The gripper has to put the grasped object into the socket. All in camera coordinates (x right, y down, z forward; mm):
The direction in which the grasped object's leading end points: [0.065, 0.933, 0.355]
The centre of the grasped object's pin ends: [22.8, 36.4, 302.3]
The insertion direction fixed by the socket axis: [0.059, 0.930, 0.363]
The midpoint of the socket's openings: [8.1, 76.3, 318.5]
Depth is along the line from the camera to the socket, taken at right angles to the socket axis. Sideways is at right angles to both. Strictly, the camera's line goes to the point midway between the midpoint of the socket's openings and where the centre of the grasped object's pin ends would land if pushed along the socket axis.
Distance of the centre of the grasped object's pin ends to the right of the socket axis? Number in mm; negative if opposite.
17.1
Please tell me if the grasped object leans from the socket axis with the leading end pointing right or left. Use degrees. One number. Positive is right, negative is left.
0
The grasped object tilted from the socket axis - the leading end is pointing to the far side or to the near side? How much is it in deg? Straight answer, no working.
0 degrees
